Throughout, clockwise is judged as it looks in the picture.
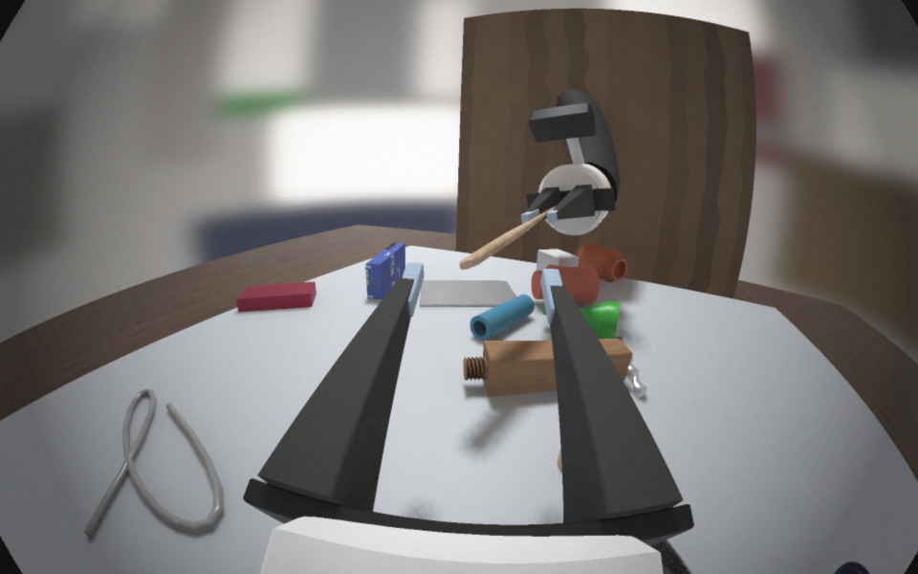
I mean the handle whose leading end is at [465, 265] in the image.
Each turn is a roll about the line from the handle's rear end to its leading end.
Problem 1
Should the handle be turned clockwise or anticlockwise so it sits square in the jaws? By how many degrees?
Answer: Clockwise, 19 deg
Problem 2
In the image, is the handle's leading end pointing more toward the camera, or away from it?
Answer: Toward
